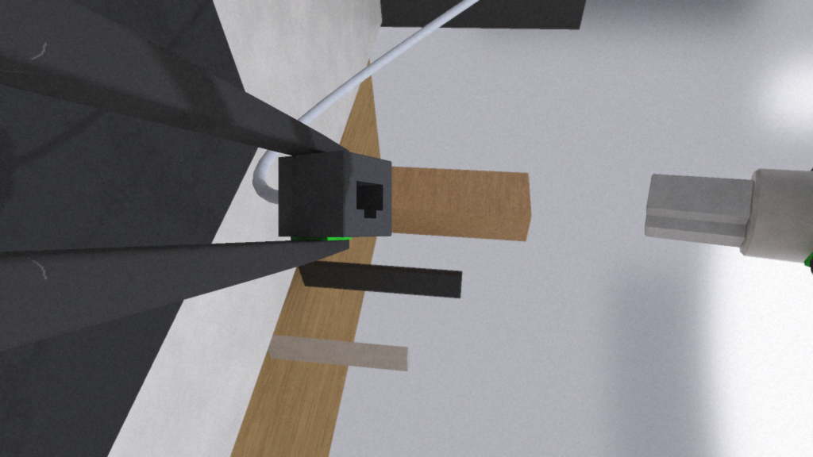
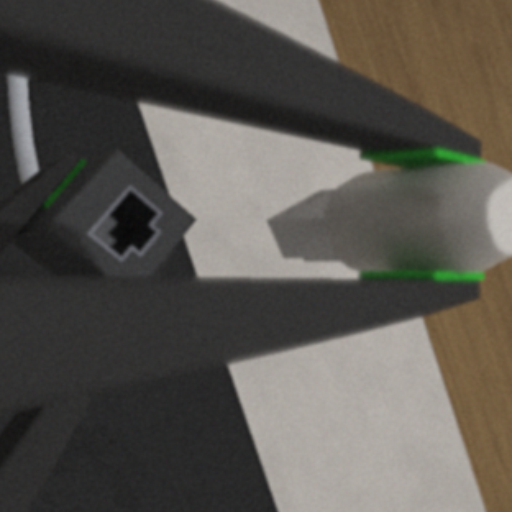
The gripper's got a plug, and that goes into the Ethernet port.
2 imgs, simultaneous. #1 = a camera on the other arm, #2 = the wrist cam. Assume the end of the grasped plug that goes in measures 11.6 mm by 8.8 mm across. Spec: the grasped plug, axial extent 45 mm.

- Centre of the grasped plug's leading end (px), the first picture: [649, 204]
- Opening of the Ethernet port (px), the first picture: [370, 196]
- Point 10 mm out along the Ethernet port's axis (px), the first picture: [402, 195]
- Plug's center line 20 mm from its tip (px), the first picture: [783, 216]
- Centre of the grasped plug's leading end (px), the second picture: [301, 223]
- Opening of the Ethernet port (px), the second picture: [126, 223]
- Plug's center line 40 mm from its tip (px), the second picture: [487, 217]
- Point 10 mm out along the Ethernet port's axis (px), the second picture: [147, 218]
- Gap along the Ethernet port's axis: 66.6 mm
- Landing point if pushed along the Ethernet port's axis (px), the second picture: [124, 255]
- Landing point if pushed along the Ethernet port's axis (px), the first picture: [358, 210]
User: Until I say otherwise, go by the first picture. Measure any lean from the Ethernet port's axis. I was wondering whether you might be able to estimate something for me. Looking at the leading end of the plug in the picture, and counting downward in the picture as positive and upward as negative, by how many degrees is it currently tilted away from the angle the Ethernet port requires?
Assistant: -7°
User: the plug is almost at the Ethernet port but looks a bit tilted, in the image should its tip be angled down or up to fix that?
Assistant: its tip should be angled down.
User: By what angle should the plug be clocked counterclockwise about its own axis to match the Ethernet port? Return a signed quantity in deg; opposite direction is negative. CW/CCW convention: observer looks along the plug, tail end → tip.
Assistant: +22
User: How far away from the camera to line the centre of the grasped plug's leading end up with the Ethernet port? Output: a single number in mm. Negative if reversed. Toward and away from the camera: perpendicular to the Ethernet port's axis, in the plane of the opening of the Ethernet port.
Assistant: +5.7
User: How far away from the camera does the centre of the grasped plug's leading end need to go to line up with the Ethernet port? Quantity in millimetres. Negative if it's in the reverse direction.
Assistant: +5.7
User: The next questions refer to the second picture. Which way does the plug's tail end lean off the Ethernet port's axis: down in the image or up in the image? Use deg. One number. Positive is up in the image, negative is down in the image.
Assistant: -5
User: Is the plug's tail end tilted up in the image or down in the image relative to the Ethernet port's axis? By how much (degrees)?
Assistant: Down, 5 degrees
